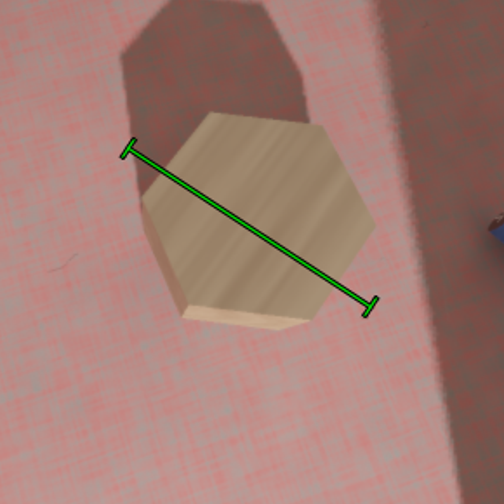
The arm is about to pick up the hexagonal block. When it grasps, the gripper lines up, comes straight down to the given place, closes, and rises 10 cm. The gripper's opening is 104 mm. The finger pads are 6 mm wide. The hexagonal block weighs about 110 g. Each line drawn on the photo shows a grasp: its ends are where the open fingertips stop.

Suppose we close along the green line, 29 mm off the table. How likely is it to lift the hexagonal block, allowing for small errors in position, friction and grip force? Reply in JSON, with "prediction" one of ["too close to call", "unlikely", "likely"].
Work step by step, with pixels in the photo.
Open fingertips: (128, 148) and (370, 306)
Way in: clear.
The fingers overlap it by 15 mm from their tips.
Width at the pads: 67 mm
Once gripped, the pads press on it head-on.
Weight: about 110 g
Center of mass: (246, 228), 1 mm horizontally from the middle of where it's gripped
The pads can hold that.
Answer: {"prediction": "likely"}
